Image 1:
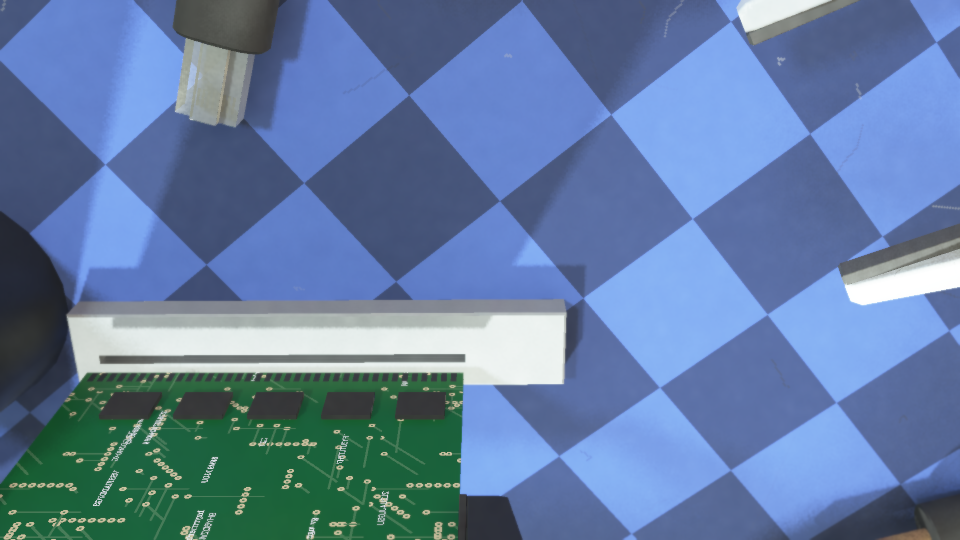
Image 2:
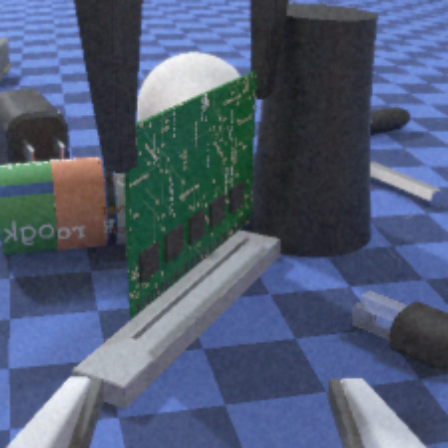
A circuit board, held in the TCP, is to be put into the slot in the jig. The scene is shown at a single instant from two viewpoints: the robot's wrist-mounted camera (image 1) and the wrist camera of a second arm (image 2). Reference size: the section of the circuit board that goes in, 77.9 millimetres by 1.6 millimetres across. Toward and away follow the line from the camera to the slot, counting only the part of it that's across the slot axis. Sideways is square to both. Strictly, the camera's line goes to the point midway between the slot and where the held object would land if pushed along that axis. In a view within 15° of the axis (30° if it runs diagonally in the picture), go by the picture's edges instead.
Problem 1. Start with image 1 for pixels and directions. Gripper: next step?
It's lined up and straight, so slide it straight in.
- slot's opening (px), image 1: (282, 358)
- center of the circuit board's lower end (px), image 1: (275, 375)
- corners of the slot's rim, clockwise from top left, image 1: (104, 355), (459, 353), (459, 362), (106, 363)
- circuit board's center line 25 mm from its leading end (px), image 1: (249, 441)
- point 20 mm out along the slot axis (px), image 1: (262, 407)
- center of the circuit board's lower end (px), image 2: (197, 263)
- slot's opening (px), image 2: (197, 282)
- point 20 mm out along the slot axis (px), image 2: (197, 225)
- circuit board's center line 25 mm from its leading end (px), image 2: (197, 190)
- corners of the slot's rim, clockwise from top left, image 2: (133, 336), (244, 239), (249, 240), (138, 337)
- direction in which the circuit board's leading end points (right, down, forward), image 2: [-0.05, 0.88, 0.47]
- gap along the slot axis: 6.9 mm
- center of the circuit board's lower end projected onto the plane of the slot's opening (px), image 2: (197, 282)
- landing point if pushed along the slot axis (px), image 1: (282, 359)
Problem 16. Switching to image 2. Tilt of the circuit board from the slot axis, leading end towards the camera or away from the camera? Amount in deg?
0°
